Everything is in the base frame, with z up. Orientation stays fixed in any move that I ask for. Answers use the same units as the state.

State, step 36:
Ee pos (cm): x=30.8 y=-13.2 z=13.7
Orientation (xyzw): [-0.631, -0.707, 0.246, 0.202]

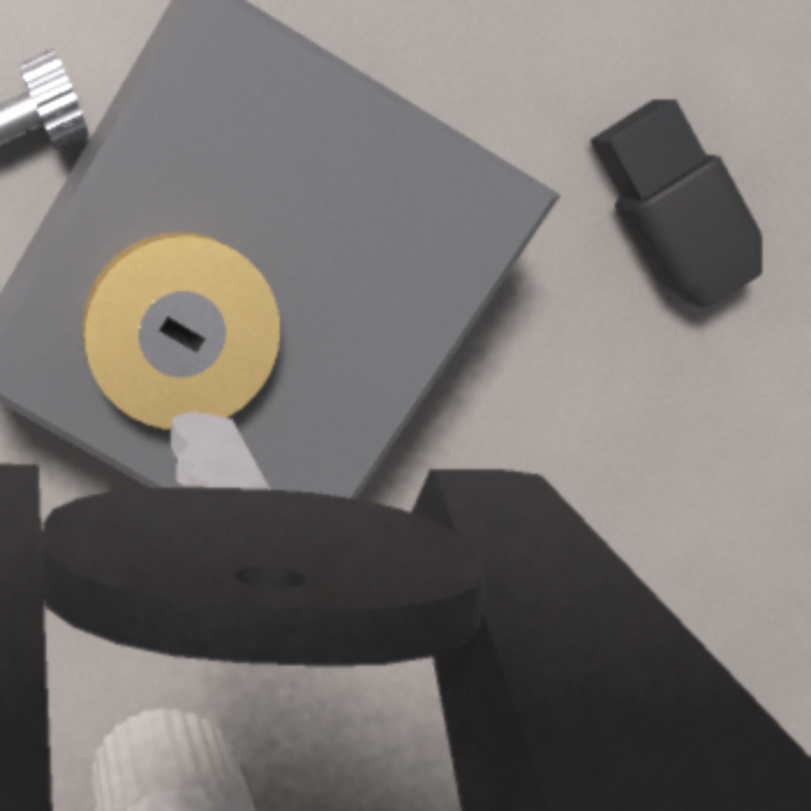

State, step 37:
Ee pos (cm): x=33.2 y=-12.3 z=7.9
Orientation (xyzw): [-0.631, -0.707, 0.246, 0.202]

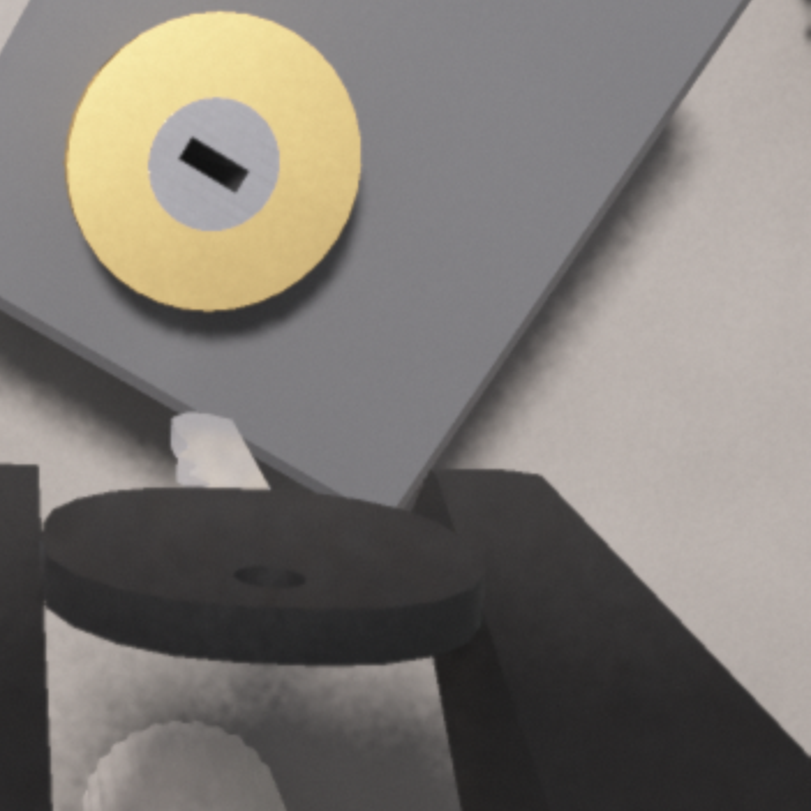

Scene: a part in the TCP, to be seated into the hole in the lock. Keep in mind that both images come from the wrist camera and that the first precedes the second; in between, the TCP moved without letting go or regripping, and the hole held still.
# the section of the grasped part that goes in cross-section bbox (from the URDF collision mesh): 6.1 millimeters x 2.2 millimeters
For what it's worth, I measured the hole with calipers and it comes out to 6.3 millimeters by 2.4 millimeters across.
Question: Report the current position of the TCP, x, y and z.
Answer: x=33.2 y=-12.3 z=7.9
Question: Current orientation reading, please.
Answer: [-0.631, -0.707, 0.246, 0.202]
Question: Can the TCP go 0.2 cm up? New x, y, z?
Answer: x=33.2 y=-12.3 z=8.1
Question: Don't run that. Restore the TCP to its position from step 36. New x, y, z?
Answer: x=30.8 y=-13.2 z=13.7
